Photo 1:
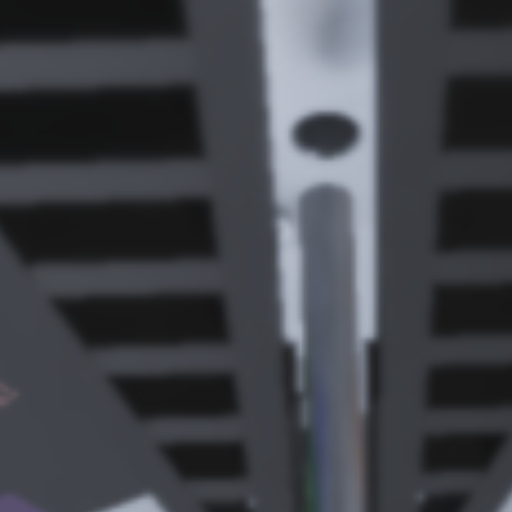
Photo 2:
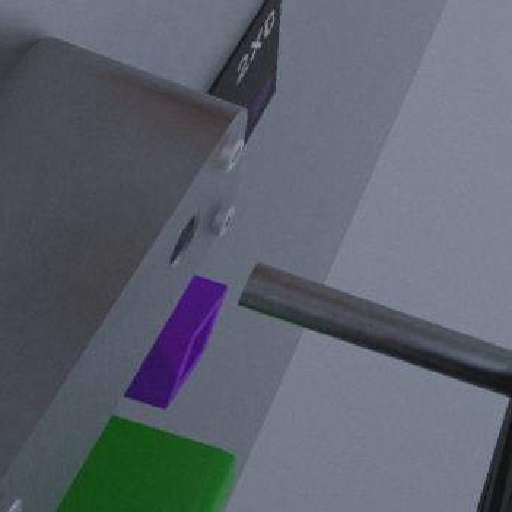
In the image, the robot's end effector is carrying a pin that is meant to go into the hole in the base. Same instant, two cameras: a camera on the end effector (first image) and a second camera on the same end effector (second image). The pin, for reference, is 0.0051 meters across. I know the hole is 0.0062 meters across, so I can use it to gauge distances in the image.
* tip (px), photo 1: (325, 200)
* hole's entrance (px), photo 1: (326, 135)
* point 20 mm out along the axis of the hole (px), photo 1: (332, 325)
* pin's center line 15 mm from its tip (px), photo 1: (330, 347)
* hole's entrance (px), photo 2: (184, 240)
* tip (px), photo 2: (248, 283)
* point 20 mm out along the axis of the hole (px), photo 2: (347, 297)
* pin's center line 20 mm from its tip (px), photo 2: (411, 339)
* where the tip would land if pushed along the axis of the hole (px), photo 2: (172, 257)
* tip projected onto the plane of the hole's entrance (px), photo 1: (322, 115)

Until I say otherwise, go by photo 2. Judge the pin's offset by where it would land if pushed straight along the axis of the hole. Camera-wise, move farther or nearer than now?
Farther

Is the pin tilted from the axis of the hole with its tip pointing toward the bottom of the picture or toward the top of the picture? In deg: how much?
0 deg
